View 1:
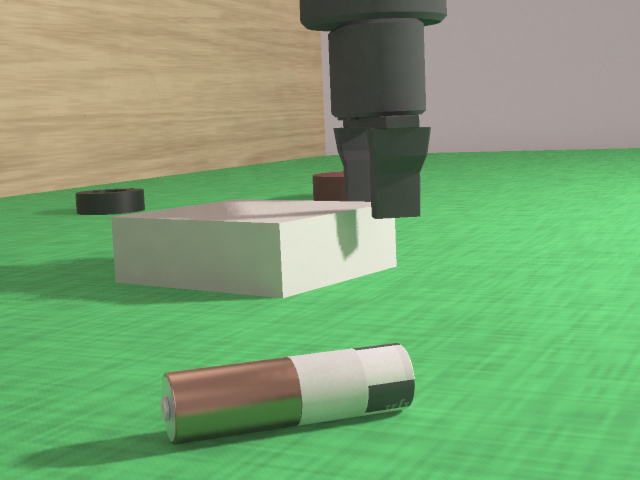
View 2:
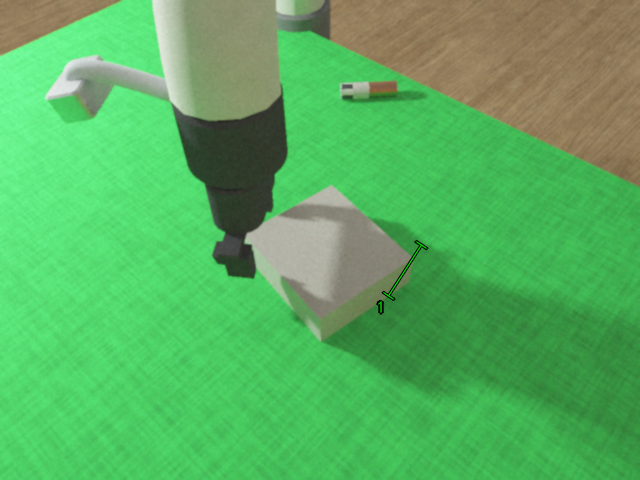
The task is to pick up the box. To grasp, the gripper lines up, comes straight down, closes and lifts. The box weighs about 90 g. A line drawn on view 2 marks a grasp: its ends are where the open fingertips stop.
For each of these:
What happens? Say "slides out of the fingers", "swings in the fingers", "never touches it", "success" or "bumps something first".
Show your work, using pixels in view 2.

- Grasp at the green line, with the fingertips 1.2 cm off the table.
Open fingertips: [388, 295] and [421, 245]
Way in: a finger hits the box at [383, 277].
Answer: bumps something first
